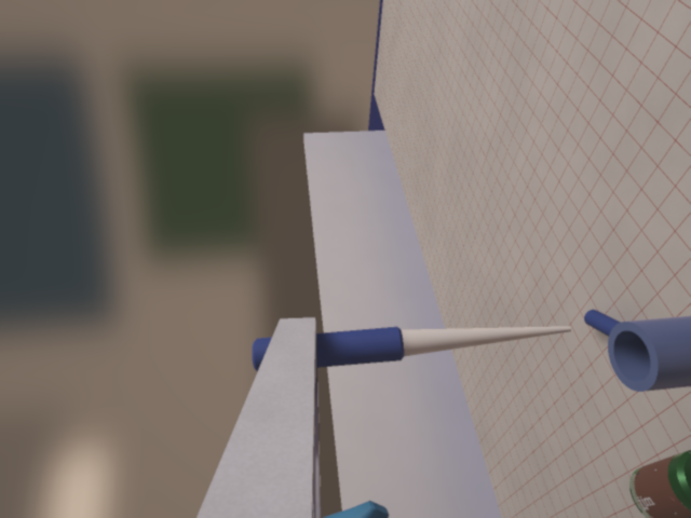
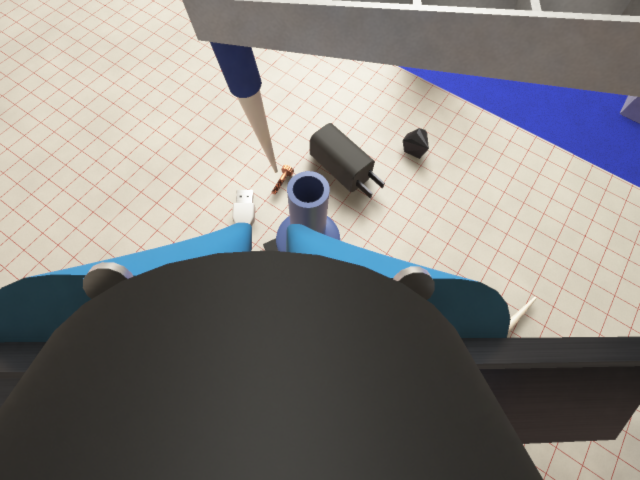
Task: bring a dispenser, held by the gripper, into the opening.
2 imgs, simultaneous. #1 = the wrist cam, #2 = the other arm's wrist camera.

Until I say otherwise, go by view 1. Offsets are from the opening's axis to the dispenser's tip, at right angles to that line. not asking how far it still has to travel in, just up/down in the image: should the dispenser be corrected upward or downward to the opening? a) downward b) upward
a
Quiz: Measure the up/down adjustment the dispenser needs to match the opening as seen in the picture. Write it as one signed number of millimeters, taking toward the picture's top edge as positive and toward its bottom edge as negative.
-9.8 mm
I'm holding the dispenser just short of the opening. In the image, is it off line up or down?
up
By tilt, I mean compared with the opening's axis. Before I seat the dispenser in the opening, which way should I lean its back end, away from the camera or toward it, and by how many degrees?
Toward the camera, by 7 degrees.
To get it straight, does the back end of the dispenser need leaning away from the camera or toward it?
Toward the camera
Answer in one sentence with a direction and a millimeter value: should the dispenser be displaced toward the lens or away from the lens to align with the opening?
It should be displaced 11.7 mm toward the lens.
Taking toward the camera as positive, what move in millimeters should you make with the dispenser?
11.7 mm
